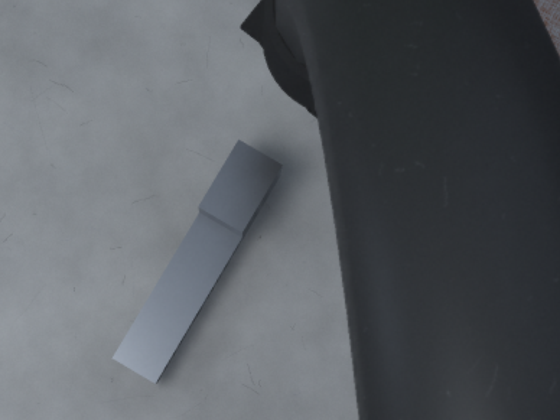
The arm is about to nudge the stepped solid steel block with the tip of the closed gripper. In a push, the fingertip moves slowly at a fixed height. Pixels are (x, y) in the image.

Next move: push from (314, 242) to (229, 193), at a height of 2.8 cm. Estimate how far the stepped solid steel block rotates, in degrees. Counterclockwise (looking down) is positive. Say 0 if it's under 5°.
18
